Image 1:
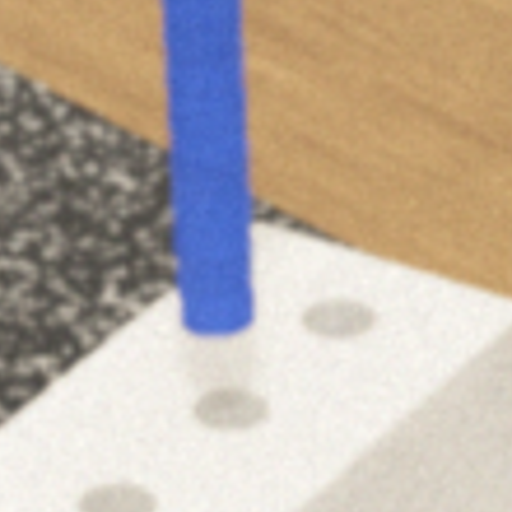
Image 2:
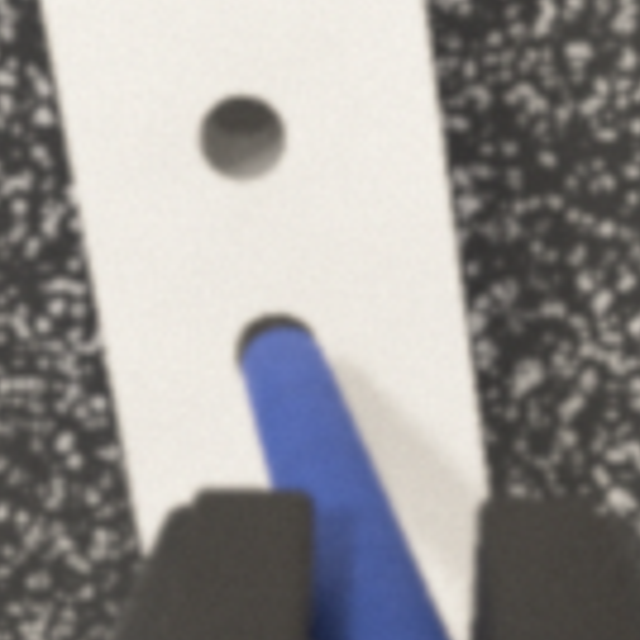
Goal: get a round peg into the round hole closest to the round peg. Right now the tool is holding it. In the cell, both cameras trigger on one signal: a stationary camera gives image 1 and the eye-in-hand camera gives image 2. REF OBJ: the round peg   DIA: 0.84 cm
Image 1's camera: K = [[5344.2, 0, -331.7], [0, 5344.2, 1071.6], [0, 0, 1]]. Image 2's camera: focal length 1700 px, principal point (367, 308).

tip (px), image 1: (217, 319)
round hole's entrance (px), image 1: (230, 409)
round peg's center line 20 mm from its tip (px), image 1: (209, 153)
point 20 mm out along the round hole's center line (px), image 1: (230, 252)
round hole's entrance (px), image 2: (276, 353)
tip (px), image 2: (285, 371)
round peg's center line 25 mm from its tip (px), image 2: (315, 458)
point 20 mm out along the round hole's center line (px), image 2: (281, 410)
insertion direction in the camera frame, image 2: [-0.07, -0.23, 0.97]
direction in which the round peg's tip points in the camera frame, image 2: [-0.15, -0.25, 0.96]
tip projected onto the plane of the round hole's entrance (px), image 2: (282, 339)
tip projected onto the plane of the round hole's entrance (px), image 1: (218, 413)

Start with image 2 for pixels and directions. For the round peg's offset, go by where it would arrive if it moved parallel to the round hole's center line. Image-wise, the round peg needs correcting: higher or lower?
Lower

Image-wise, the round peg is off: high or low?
High

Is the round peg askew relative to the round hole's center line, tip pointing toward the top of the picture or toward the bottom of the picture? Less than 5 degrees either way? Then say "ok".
ok

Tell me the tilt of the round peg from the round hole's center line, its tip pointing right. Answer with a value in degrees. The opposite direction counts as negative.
-4

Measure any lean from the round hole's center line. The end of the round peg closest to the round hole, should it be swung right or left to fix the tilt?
It should be swung right.

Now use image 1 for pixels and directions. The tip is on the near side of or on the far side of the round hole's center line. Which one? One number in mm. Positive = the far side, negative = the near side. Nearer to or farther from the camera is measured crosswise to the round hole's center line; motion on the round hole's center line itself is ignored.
-0.7
